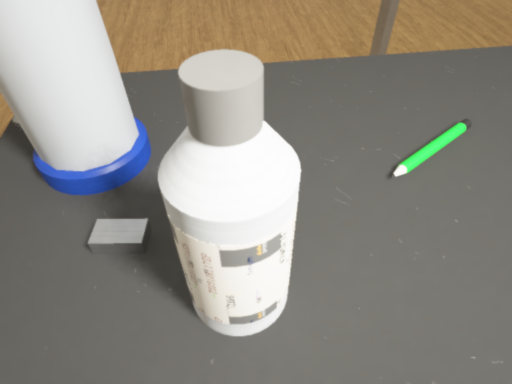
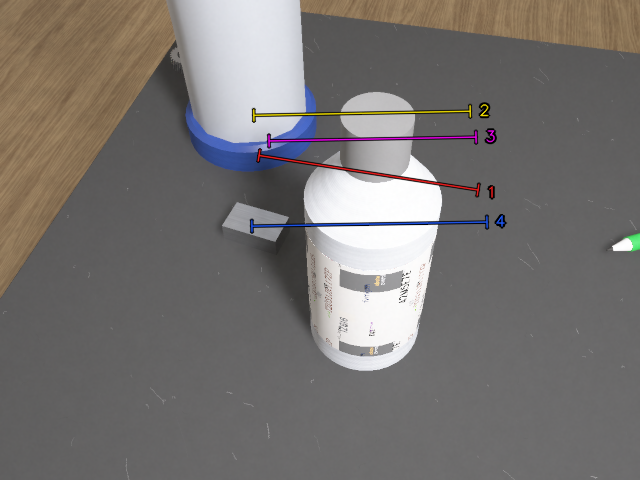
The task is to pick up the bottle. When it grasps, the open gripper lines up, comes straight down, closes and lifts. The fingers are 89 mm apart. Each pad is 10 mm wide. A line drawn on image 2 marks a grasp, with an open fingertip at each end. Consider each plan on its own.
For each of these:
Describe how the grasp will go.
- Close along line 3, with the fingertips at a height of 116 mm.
It slips out as the fingers close.
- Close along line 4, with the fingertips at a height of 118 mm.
The fingers miss it, and close on air.
